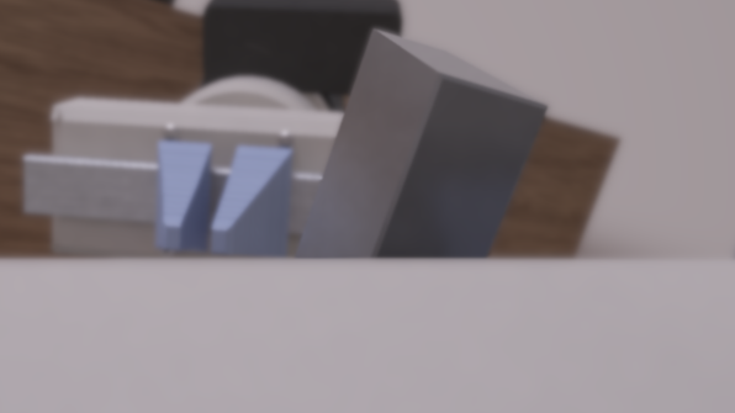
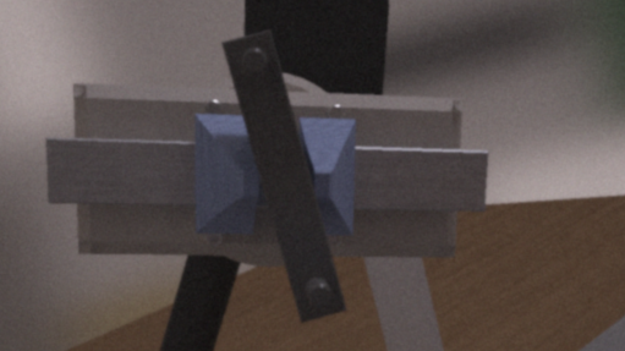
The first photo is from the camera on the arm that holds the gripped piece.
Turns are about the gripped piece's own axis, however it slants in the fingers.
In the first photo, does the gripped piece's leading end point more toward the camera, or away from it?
Away
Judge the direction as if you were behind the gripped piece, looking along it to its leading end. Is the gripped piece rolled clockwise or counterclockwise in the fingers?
Clockwise
